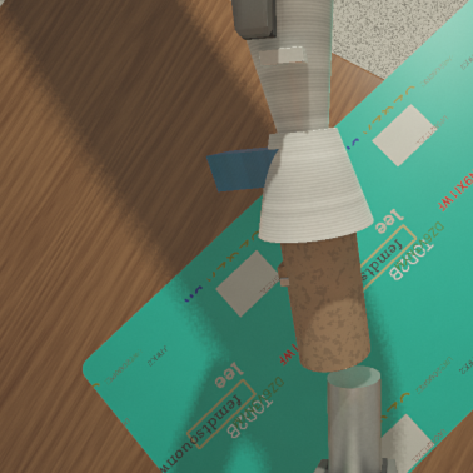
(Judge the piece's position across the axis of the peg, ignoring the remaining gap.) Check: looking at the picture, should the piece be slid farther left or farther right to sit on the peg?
Farther right
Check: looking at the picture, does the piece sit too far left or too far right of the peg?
Too far left
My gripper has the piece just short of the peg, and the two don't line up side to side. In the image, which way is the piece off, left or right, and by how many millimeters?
Left, 4.5 mm
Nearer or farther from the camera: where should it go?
farther
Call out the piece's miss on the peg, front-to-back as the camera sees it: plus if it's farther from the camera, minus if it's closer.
-1.6 mm
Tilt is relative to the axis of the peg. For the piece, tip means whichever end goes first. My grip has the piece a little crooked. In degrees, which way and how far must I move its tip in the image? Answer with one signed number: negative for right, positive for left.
6°
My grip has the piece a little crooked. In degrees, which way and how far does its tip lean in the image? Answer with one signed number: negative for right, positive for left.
-6°
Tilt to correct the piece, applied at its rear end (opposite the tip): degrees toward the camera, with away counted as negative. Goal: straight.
-7°
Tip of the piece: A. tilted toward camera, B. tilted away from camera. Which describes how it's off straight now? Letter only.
B
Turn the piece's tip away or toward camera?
toward
